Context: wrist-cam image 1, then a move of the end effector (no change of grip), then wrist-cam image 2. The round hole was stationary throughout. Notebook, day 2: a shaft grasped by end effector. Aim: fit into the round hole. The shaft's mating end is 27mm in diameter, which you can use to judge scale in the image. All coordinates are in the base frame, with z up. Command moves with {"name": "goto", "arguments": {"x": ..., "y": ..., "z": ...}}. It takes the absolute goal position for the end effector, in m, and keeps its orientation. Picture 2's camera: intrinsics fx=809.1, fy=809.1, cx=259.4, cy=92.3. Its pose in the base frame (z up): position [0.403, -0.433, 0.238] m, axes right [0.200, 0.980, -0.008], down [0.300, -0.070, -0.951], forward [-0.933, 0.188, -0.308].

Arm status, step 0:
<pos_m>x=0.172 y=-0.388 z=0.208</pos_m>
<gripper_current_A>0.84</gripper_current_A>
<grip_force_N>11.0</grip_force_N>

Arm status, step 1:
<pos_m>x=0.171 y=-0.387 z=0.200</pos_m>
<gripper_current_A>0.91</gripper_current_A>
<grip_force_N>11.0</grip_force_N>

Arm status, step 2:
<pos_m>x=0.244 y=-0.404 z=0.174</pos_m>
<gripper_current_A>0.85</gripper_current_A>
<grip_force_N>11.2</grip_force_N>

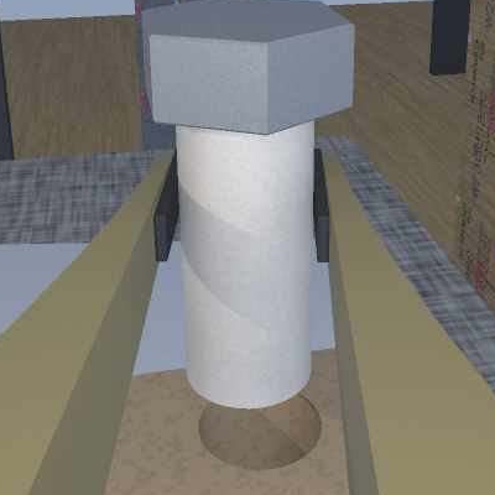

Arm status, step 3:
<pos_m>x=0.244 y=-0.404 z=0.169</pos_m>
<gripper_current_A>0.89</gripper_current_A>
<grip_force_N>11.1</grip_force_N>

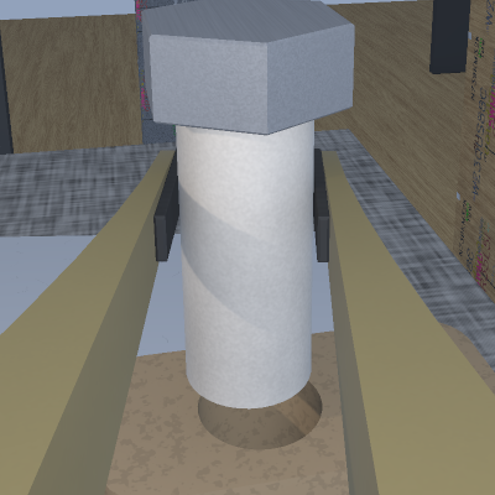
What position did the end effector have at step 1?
x=0.171 y=-0.387 z=0.200
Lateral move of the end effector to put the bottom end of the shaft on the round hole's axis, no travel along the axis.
{"name": "goto", "arguments": {"x": 0.245, "y": -0.402, "z": 0.169}}
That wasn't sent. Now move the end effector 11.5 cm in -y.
{"name": "goto", "arguments": {"x": 0.244, "y": -0.519, "z": 0.169}}
